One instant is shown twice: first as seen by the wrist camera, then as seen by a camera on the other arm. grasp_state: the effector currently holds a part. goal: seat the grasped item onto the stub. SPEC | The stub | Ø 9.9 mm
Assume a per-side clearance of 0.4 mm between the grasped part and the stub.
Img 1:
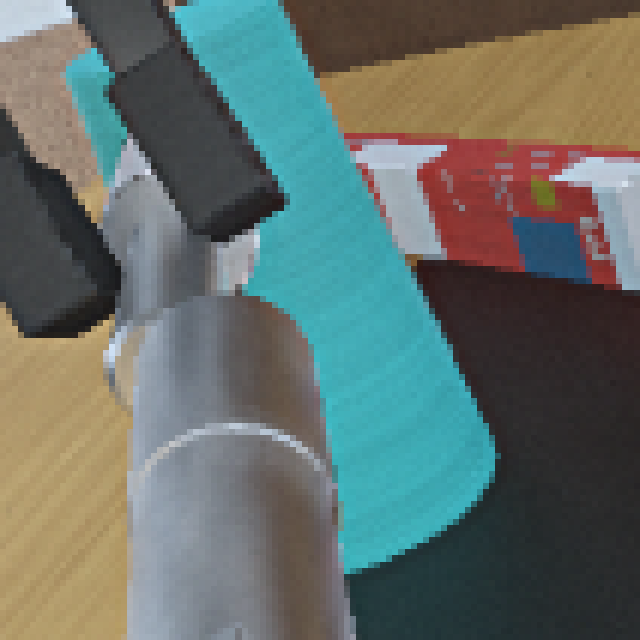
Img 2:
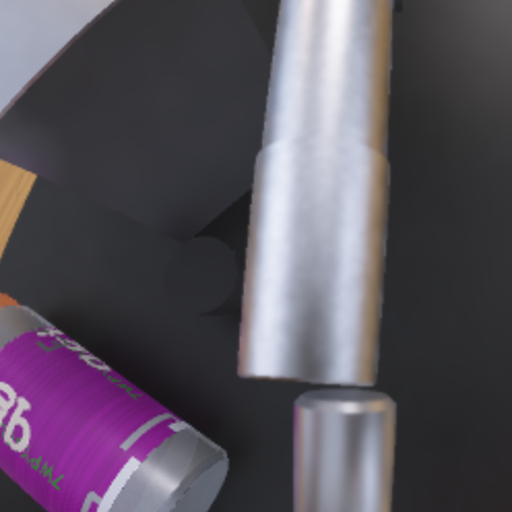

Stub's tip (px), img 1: [167, 370]
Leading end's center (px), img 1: [225, 374]
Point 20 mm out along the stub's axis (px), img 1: [160, 458]
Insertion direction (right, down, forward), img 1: [0.00, -0.44, 0.90]
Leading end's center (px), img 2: [306, 380]
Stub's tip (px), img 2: [345, 395]
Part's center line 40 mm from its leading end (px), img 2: [333, 38]
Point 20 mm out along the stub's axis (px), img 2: [348, 188]
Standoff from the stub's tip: 1.0 mm
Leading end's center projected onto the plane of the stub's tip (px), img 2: [306, 390]
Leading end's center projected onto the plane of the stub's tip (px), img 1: [225, 370]
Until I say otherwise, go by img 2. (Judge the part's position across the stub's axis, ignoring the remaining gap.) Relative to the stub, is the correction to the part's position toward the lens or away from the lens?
Toward the lens
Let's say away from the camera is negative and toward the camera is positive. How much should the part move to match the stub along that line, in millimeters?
+2.4 mm
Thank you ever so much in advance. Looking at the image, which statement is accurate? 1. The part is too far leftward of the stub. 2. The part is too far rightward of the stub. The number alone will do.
1
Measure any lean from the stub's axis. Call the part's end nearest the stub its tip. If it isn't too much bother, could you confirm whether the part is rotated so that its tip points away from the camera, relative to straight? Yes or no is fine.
No
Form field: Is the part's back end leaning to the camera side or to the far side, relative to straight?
The back end leans 7° to the far side.
